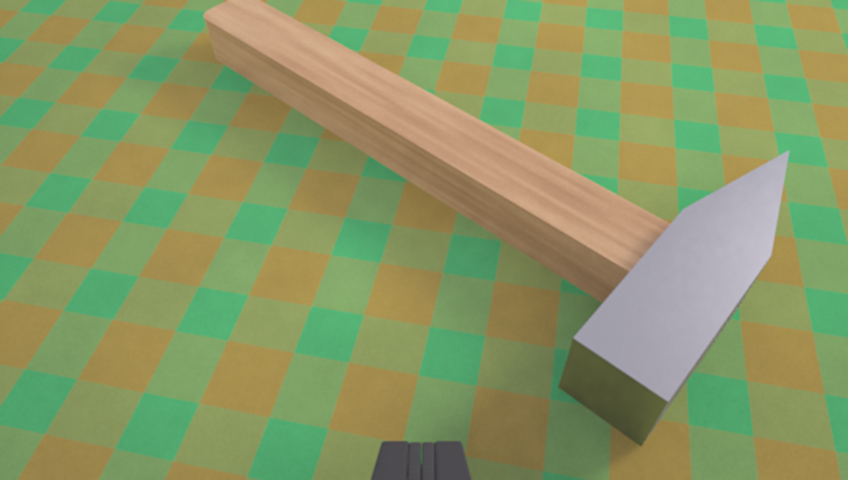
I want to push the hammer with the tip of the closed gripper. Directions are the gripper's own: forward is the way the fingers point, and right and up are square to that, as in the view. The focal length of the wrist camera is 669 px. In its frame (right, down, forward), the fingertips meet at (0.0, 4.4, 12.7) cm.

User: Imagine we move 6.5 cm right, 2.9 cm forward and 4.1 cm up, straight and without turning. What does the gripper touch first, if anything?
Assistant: The hammer

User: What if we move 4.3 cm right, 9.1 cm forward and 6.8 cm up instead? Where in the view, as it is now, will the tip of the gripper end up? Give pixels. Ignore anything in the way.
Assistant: (568, 94)

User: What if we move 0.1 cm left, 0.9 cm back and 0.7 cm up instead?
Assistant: (417, 463)

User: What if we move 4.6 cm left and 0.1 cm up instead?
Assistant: (182, 465)
